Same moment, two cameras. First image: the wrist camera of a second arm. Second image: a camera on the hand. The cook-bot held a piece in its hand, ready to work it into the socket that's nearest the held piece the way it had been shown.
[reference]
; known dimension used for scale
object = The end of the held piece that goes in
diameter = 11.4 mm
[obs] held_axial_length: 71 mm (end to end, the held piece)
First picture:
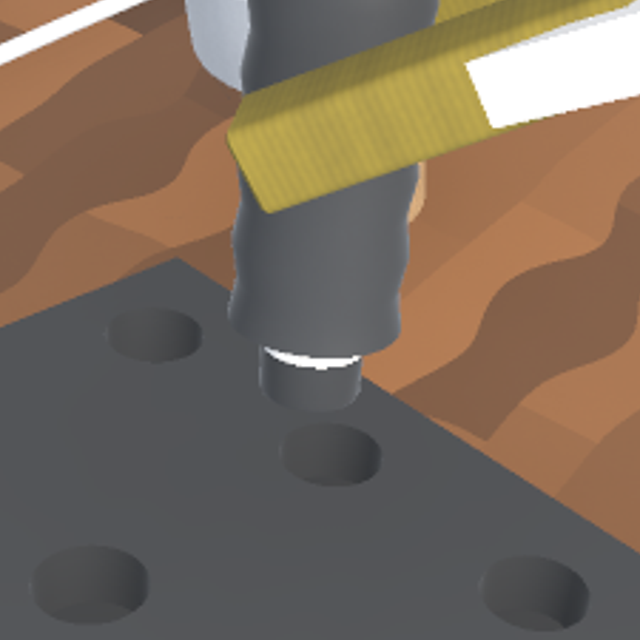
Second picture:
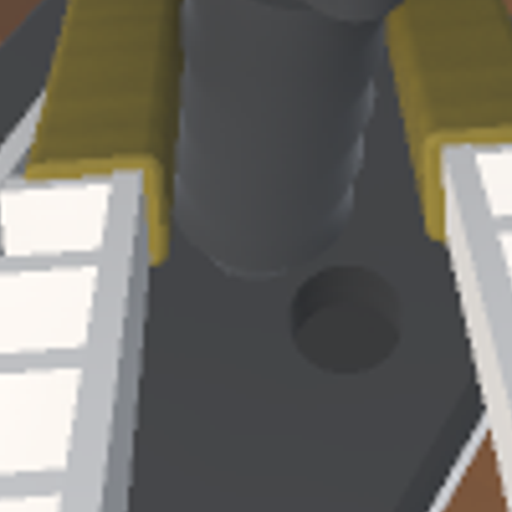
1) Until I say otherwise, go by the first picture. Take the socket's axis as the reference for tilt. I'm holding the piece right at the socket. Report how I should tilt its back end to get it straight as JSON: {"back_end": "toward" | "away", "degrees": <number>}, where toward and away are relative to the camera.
{"back_end": "toward", "degrees": 7.4}
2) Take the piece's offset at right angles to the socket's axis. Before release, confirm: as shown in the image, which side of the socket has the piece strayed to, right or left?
Left
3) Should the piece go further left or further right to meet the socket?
right
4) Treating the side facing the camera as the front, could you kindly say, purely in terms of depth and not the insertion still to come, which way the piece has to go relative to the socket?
Toward the back
